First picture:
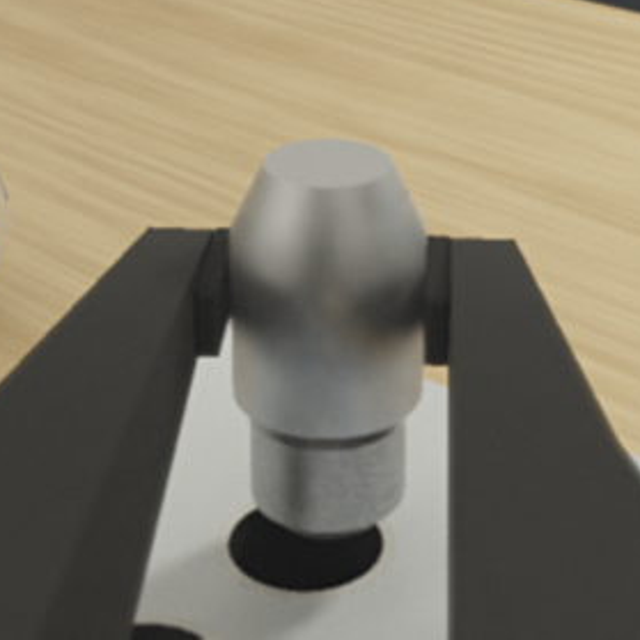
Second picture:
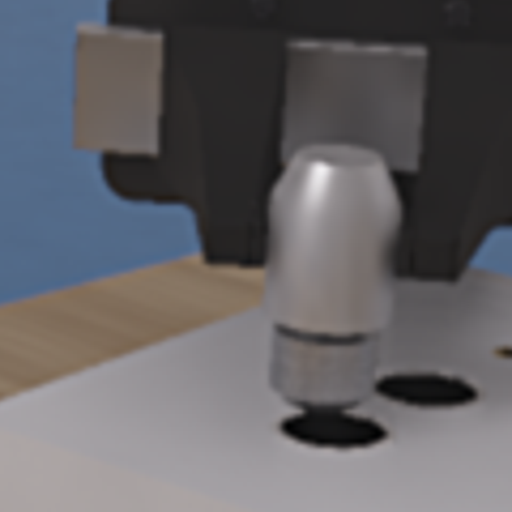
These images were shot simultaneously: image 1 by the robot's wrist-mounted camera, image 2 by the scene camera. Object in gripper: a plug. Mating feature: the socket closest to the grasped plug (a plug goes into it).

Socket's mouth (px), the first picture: (305, 542)
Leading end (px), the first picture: (328, 506)
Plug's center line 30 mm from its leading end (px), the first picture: (327, 242)
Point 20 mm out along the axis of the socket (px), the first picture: (306, 373)
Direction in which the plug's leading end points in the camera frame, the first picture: [-0.01, 0.96, 0.28]
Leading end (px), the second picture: (320, 400)
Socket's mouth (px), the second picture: (333, 430)
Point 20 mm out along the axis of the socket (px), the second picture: (341, 305)
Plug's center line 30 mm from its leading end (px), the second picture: (334, 211)
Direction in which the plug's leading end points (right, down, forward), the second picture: [-0.03, 0.95, 0.31]
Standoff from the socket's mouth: 4.6 mm
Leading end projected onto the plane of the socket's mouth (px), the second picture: (318, 428)
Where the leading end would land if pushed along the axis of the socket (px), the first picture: (327, 543)
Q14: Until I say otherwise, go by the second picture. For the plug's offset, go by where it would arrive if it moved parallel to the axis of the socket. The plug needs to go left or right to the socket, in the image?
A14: Right
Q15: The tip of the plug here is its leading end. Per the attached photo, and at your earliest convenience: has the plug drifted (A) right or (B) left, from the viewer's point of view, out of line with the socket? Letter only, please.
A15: B
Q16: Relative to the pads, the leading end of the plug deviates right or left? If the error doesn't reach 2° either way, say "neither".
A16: neither
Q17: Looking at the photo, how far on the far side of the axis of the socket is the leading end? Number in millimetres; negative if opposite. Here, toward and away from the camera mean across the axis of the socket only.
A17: 0.1
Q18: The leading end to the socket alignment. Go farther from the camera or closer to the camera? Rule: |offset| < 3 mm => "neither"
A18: neither
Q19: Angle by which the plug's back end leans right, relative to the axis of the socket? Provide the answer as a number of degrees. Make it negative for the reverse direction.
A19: 0.6
